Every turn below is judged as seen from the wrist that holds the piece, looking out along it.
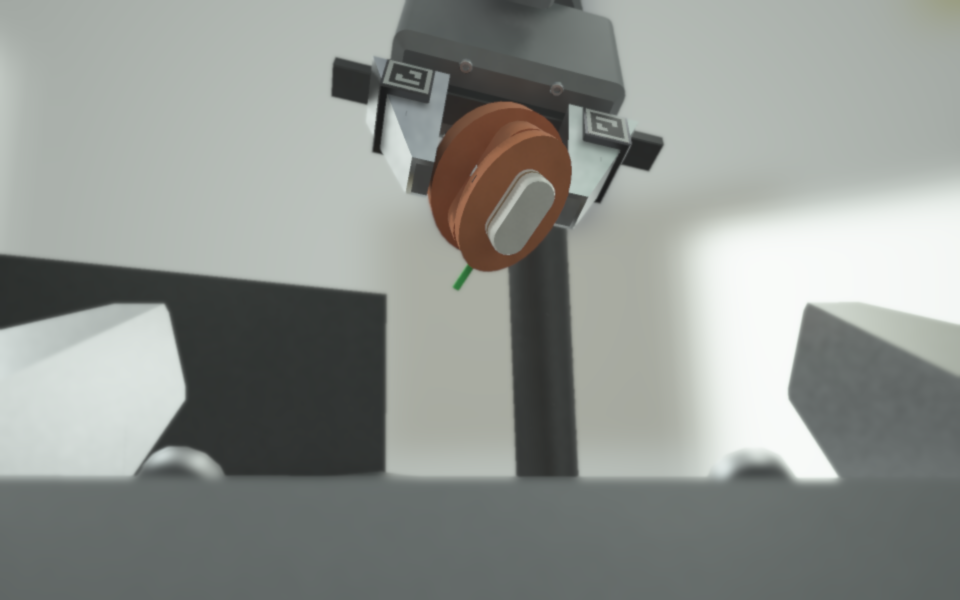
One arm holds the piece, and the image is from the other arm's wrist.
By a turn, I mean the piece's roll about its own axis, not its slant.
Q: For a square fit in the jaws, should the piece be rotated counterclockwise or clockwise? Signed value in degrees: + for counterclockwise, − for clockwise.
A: -20
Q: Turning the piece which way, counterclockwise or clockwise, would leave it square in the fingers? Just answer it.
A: Clockwise
